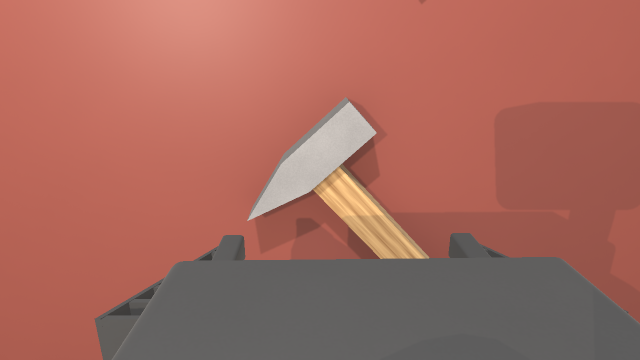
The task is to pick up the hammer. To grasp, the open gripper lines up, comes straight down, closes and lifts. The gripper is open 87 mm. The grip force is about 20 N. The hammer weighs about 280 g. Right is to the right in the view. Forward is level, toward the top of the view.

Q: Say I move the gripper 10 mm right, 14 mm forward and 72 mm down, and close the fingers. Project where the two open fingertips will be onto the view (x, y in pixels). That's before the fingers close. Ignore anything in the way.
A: (280, 167) and (428, 166)

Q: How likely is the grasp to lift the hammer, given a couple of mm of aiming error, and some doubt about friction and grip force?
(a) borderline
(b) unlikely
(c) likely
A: b
